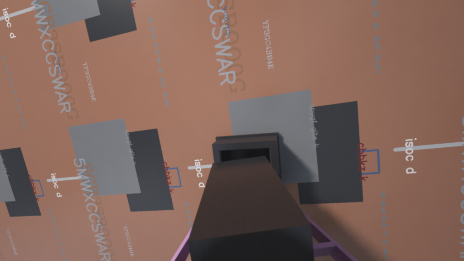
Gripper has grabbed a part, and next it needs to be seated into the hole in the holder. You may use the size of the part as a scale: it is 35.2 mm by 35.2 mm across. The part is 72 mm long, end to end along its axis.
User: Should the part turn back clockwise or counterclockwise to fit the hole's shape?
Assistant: clockwise

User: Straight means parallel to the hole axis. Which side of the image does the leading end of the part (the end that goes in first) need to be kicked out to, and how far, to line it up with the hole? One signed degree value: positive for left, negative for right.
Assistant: -10°

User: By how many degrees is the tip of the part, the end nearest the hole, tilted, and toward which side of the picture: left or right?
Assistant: 10° to the left

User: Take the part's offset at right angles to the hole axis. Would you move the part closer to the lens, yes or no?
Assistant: Yes

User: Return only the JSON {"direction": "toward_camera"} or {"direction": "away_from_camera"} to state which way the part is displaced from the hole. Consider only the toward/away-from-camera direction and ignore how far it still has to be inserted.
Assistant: {"direction": "away_from_camera"}

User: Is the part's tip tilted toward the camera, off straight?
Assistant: No.
